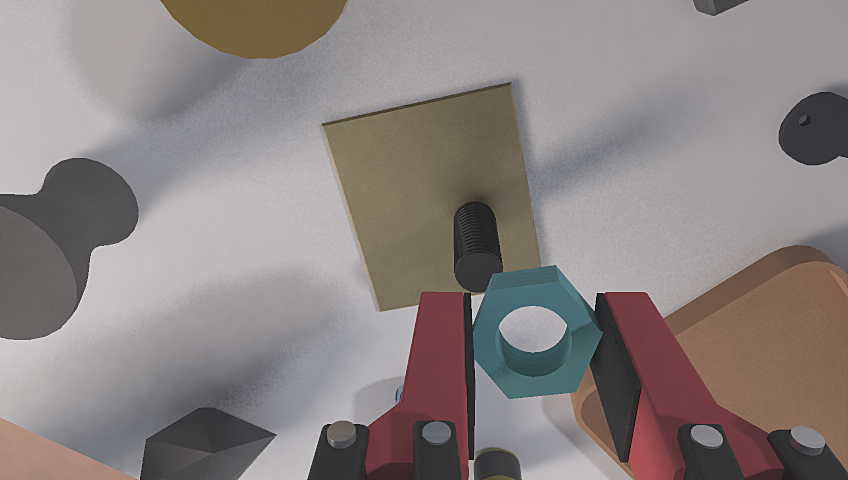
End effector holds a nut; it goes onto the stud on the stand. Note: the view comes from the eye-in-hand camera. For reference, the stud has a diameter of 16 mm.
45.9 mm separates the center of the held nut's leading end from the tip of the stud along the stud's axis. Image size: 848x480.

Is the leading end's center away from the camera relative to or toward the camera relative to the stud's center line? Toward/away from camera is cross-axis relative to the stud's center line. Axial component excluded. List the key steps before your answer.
Leading end at [532, 320], stud at [478, 272]
Gap along the axis ≈ 45.9 mm
Pushed straight on, it lands at [514, 235]
Its miss has a component of 32.3 px toward the camera
Scale that way ≈ 2.82 px/mm
Offset = 32.3 / 2.82 = 11.5 mm
=> toward
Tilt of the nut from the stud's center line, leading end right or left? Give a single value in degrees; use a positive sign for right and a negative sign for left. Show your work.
Leading end at [532, 320]
10 mm back along its center line: [532, 335]
If it were straight, that would be at [537, 345]
The difference has a component of 3.5 px left
At about 4.52 px/mm, that's 3.5 / 4.52 = 0.8 mm
Its rear end leans asin(0.8 / 10) = 5° that way, so its leading end points right
=> 5
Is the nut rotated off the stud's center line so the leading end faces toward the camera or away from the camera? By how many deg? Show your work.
Leading end at [532, 320]
10 mm back along its center line: [532, 335]
If it were straight, that would be at [537, 345]
The difference has a component of 9.3 px toward the camera
At about 3.64 px/mm, that's 9.3 / 3.64 = 2.6 mm
Its rear end leans asin(2.6 / 10) = 15° that way, so its leading end points away from the camera
=> 15 deg away
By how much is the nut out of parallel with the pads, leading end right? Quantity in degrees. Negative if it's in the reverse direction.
6
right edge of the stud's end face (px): [501, 269]
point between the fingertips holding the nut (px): [530, 327]
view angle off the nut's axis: 20 deg
